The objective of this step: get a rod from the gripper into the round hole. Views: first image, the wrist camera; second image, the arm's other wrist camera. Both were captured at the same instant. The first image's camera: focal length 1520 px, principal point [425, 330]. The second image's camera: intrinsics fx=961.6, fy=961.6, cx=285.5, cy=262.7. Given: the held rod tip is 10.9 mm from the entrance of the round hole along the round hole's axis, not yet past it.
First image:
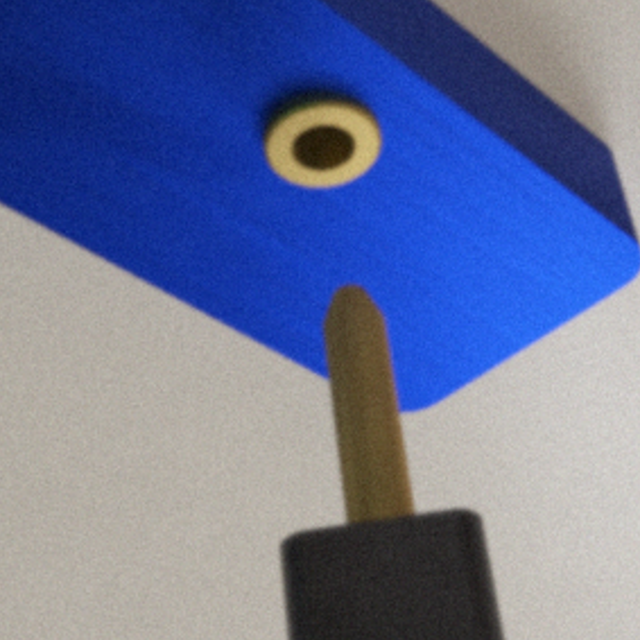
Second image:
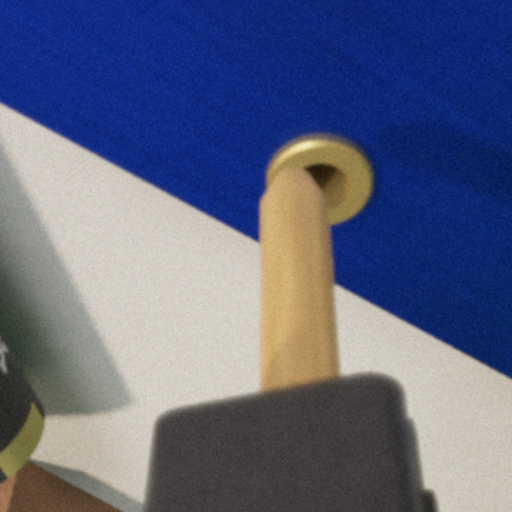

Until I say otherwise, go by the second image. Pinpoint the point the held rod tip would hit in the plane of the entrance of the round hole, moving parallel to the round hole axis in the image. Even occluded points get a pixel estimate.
[291, 116]

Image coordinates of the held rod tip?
[293, 182]

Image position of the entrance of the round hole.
[320, 187]

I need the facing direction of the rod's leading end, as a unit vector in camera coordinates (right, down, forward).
[-0.02, -0.69, 0.72]

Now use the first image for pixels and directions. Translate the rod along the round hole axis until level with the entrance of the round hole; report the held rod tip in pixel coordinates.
[338, 213]

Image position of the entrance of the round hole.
[323, 148]

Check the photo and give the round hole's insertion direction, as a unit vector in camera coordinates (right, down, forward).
[-0.14, -0.78, 0.61]

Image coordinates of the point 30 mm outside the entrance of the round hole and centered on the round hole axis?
[357, 398]

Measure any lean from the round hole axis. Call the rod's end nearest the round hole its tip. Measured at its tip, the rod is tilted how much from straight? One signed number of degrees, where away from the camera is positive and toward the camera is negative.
+2°

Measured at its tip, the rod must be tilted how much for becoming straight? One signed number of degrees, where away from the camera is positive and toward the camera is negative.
-2°

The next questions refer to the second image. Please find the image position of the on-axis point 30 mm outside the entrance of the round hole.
[332, 406]

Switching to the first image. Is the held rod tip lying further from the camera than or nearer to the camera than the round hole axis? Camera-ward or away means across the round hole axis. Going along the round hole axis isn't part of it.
further

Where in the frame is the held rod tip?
[349, 295]

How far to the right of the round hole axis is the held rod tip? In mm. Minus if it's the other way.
0.6

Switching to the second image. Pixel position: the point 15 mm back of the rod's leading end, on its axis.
[297, 299]

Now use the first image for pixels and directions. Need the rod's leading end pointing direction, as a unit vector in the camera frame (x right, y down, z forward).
[-0.14, -0.75, 0.64]
